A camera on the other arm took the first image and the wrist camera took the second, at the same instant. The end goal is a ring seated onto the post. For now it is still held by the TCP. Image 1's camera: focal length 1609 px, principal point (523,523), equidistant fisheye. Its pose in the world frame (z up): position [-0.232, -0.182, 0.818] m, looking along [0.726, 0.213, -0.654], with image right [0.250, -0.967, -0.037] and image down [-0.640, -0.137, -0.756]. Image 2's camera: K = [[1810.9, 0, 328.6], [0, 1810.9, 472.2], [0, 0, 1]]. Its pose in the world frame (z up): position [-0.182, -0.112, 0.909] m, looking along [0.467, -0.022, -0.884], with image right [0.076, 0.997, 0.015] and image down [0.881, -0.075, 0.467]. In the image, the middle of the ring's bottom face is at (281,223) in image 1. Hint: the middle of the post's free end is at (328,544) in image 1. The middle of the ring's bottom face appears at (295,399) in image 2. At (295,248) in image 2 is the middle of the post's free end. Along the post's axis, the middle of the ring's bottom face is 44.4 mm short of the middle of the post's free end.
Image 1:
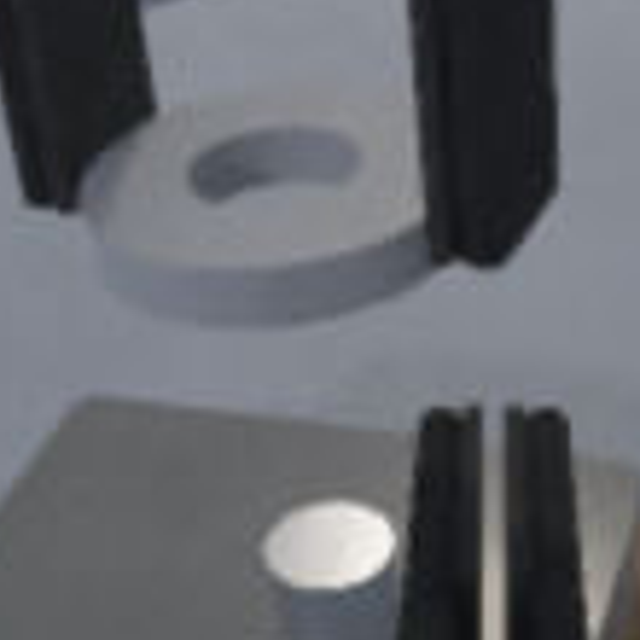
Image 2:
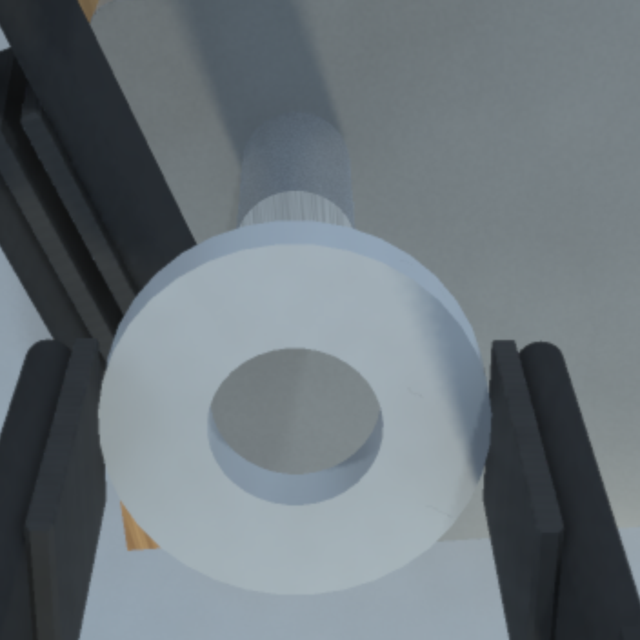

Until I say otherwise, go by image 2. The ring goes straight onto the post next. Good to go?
Yes. It's lined up and straight, so slide it straight on.
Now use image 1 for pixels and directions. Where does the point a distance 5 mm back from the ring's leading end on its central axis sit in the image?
(276,181)
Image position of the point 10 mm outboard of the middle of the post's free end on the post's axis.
(318,480)
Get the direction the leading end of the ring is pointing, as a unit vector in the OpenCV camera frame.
[0.03, 0.76, 0.65]
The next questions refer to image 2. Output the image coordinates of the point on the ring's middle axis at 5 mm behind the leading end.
(295,420)
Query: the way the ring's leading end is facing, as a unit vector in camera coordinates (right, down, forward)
[-0.01, -0.48, 0.88]
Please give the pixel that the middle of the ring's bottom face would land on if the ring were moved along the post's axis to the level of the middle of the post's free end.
(295,249)
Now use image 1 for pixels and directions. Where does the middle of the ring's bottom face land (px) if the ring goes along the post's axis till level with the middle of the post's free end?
(328,544)
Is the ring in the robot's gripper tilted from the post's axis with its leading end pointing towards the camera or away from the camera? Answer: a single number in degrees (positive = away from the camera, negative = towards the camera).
0
